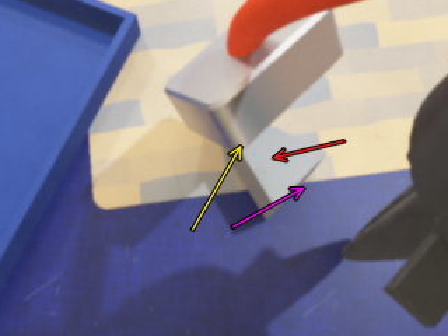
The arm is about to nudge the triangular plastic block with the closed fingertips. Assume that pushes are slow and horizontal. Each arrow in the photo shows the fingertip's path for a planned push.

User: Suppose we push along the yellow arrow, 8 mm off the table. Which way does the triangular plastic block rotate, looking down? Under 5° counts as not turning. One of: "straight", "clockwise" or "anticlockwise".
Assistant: clockwise
